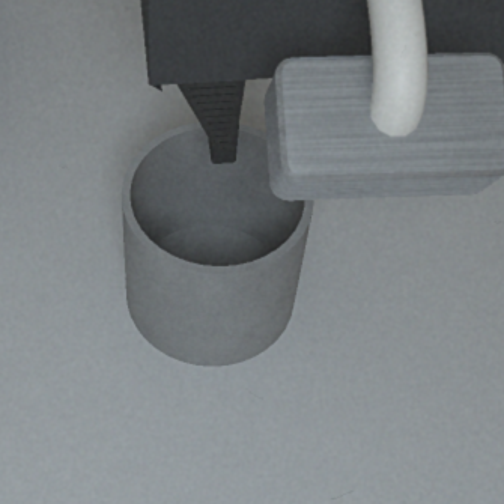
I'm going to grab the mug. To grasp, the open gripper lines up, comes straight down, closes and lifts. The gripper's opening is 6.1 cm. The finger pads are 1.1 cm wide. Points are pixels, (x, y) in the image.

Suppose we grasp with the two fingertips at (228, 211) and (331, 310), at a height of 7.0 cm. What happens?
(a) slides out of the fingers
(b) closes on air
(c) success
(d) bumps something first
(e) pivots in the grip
c
